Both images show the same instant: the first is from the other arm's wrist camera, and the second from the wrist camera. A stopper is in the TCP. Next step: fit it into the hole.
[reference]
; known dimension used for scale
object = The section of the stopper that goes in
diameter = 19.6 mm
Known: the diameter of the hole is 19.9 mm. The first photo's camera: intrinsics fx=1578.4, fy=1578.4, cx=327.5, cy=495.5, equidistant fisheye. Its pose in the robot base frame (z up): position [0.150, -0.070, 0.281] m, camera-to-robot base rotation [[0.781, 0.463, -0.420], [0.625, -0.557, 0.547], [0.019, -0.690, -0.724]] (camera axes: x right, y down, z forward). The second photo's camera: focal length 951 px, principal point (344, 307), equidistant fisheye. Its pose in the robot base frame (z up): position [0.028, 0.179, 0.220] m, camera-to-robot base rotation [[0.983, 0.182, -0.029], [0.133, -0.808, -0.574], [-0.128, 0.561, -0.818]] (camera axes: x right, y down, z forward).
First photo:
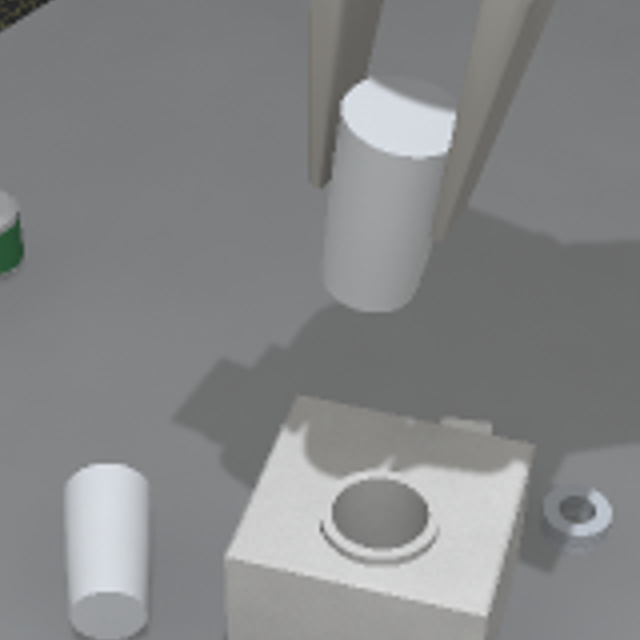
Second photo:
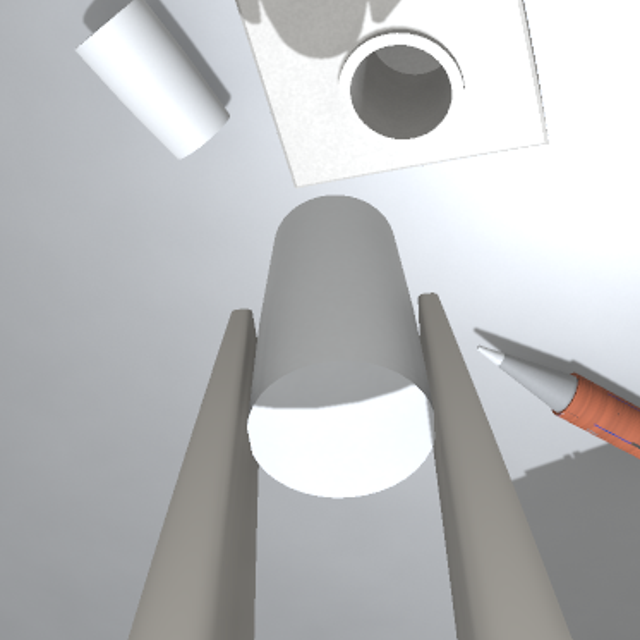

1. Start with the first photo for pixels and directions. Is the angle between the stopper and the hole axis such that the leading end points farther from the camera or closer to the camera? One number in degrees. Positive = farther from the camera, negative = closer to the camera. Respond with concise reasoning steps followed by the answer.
If it were straight, the stopper would be seen about 52° from end-on
It's seen about 46° from end-on
Its rear end leans 52 - 46 = 6° closer to the camera, so its leading end points farther from the camera
So: +6

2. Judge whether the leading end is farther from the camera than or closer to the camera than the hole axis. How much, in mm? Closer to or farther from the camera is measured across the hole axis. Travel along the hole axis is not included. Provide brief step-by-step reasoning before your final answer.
The first photo: leading end at (369, 277), hole at (380, 513)
The second photo: leading end at (334, 247), hole at (400, 93)
Let g be the gap along the axis, d the offset away from the first photo's camera, and s the offset to the right in the first photo
s ≈ -4.5 mm
In the first photo it looks 41.5 mm out along the axis: 0.68 g + 0.73 d + 0.01 s = 41.5
In the second photo it looks 23.1 mm out along the axis: 0.37 g - 0.74 d - 0.56 s = 23.1
Solving: g = 59.2 mm, d = 1.8 mm
So: farther, 1.8 mm

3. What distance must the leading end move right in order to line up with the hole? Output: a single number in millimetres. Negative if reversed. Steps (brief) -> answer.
Leading end at (369, 277), hole at (380, 513)
Gap along the axis ≈ 58.9 mm
Pushed straight in, it lands at (358, 505)
Its miss has a component of 22.3 px left
Scale that way ≈ 4.93 px/mm
Offset = 22.3 / 4.93 = 4.5 mm
So: +4.5

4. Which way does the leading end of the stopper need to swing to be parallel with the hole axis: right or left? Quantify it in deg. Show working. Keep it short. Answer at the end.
Leading end at (369, 277)
30 mm back along its center line: (397, 150)
If it were straight, that would be at (375, 136)
The difference has a component of 22.7 px right
At about 6.07 px/mm, that's 22.7 / 6.07 = 3.7 mm
Its rear end leans asin(3.7 / 30) = 7° that way, so its leading end points left
So: right, 7 degrees
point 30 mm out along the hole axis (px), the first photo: (387, 404)
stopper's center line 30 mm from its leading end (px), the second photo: (340, 388)
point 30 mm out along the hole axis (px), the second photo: (387, 158)
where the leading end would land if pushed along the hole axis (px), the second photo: (376, 94)

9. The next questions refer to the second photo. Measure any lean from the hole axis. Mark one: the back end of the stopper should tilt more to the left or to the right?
left
